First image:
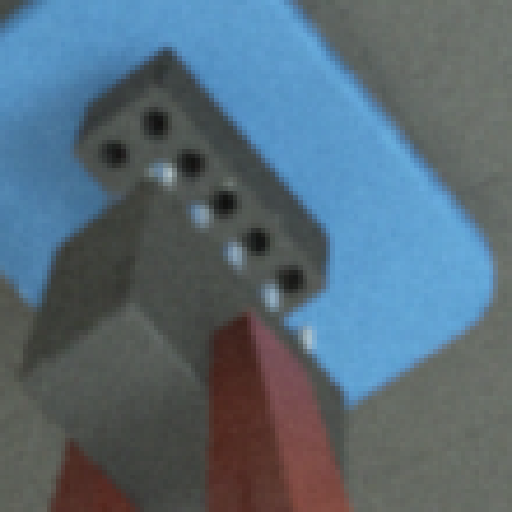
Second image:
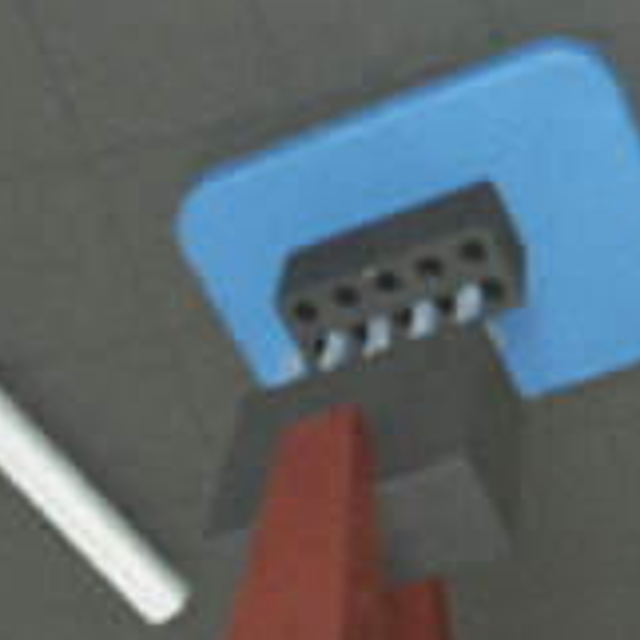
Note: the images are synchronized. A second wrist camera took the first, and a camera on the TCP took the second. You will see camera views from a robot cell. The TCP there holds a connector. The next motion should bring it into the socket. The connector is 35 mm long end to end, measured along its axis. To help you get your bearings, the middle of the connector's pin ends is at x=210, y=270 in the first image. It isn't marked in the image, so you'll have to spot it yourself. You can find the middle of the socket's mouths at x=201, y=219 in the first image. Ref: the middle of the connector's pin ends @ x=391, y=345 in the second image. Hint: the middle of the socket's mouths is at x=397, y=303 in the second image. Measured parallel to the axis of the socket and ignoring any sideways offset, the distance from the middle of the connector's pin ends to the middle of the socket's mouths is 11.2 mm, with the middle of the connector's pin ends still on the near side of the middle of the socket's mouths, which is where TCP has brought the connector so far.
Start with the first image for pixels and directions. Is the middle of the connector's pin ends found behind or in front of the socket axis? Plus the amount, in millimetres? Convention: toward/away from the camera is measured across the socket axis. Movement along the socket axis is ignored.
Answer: 0.2 mm in front

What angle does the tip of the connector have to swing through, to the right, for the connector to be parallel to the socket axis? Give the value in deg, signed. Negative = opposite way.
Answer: 0.0
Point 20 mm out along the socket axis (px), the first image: x=186, y=313
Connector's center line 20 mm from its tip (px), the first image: x=195, y=373
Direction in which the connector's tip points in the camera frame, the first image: [0.07, -0.45, 0.89]
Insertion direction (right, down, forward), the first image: [0.07, -0.45, 0.89]
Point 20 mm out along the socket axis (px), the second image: x=380, y=403
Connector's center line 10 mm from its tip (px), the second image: x=382, y=398
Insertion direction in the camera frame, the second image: [0.10, -0.57, 0.82]
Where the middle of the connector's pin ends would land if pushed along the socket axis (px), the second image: x=400, y=291
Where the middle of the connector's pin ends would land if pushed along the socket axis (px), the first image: x=217, y=219
